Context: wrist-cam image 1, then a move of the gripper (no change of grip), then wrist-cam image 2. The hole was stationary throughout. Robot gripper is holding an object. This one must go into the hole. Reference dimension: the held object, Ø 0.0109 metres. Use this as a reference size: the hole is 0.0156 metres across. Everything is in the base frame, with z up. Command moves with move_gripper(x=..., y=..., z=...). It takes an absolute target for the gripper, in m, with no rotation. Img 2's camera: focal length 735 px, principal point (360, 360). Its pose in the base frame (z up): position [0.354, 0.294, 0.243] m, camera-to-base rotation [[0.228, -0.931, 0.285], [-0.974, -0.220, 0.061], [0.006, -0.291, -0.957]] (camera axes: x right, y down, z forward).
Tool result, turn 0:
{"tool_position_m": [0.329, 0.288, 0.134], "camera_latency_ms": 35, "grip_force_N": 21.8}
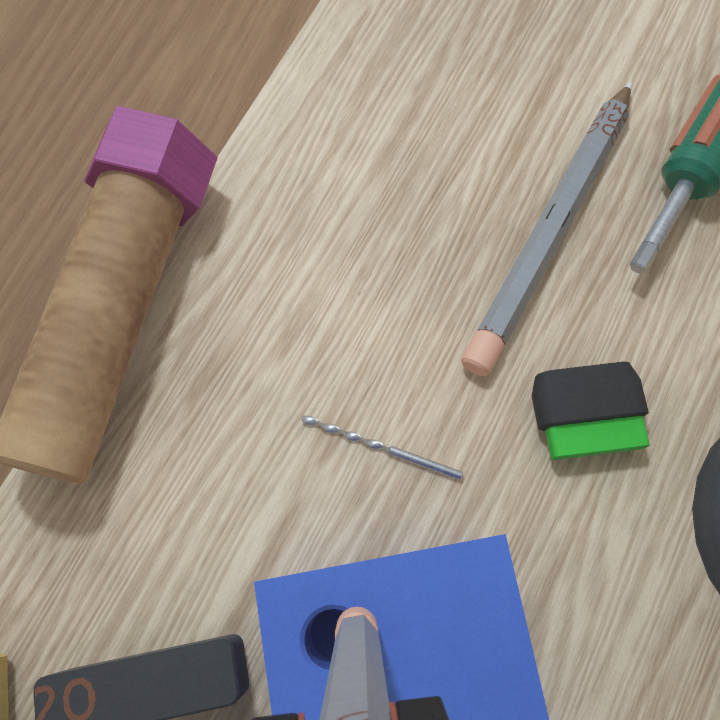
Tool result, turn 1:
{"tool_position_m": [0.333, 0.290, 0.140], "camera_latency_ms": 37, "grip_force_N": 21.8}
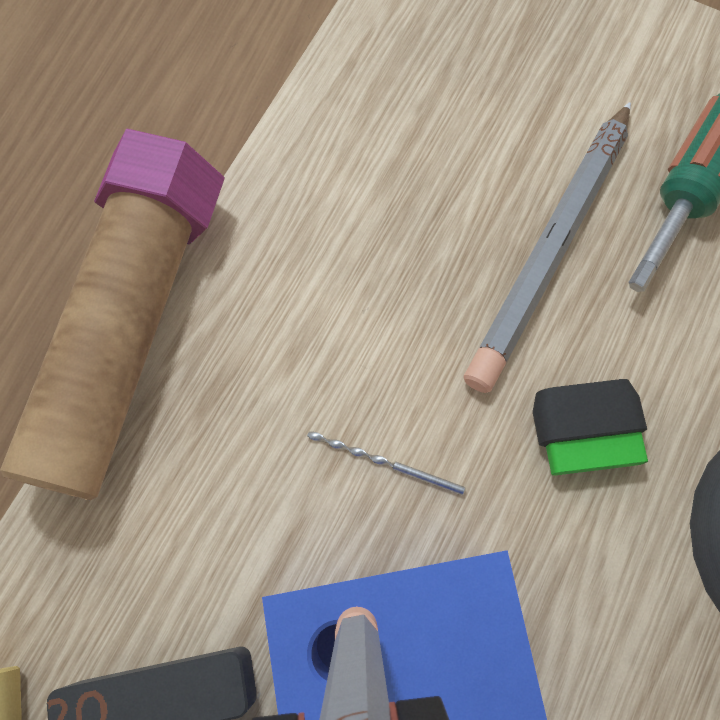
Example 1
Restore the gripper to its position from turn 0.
move_gripper(x=0.329, y=0.288, z=0.134)

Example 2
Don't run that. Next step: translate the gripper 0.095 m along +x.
move_gripper(x=0.428, y=0.290, z=0.140)
